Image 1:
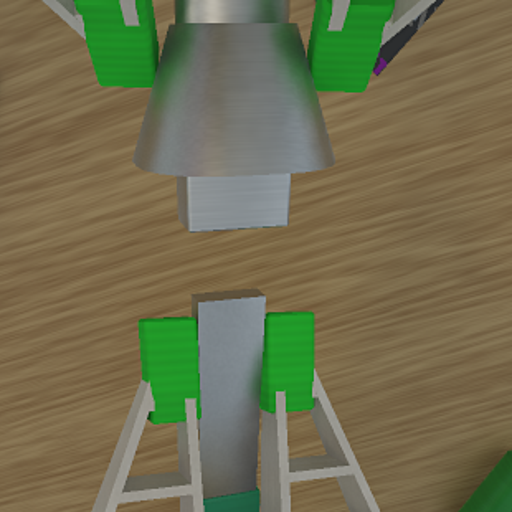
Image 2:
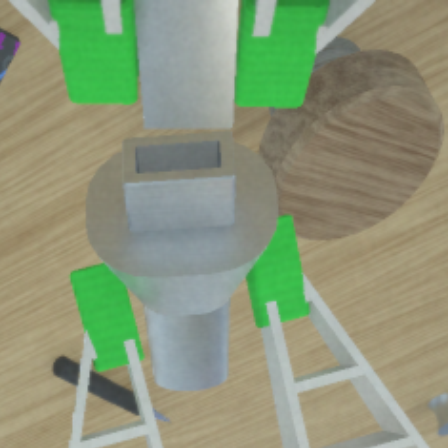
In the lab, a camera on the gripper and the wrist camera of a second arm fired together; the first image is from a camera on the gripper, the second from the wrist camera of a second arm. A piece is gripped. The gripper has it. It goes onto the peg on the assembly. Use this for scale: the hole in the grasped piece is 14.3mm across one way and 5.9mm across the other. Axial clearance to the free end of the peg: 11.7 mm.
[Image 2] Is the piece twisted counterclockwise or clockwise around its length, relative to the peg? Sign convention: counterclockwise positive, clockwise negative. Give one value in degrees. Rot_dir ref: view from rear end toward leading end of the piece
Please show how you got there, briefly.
Across its leading end, its midline runs from [122, 160] to [234, 152]
Matched to the peg, that would run from [122, 158] to [234, 155]
So it's rolled about 4° clockwise
So: -4
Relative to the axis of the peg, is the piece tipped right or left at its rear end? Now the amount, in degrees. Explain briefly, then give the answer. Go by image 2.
Leading end at [177, 156]
50 mm back along its center line: [188, 338]
If it were straight, that would be at [184, 340]
The difference has a component of 4.0 px right
At about 4.38 px/mm, that's 4.0 / 4.38 = 0.9 mm
Its rear end leans asin(0.9 / 50) = 1° that way, so its leading end points left
So: right, 1 degree
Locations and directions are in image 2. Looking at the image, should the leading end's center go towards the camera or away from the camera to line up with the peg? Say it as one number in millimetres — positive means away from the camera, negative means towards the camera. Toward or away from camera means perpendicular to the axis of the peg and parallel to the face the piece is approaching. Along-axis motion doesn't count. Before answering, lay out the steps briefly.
Image 2: leading end at [177, 156], peg at [188, 116]
Image 1: leading end at [232, 223], peg at [228, 295]
Let g be the gap along the axis, d the offset away from image 2's camera, and s the offset to the right in image 2
s ≈ -1.9 mm
In image 2 it looks 5.8 mm out along the axis: 0.76 g - 0.65 d - 0.01 s = 5.8
In image 1 it looks 12.8 mm out along the axis: 0.95 g + 0.31 d - 0.08 s = 12.8
Solving: g = 11.7 mm, d = 4.8 mm
So: -4.8
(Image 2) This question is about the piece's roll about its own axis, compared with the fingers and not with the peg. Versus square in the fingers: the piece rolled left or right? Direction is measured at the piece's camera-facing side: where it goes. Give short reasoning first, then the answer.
Across its leading end, its midline runs from [122, 160] to [234, 152]
Square in the fingers, that would run from [124, 171] to [231, 142]
So it's rolled about 15° left
So: left
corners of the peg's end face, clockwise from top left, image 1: [191, 293], [257, 288], [265, 296], [198, 302]
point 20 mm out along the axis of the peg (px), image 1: [230, 179]
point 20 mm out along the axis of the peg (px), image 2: [191, 217]
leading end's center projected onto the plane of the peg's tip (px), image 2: [175, 92]
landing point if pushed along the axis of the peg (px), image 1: [231, 286]
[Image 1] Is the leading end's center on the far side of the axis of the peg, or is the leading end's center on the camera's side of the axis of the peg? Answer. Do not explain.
far side
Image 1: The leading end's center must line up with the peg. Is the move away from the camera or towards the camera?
towards
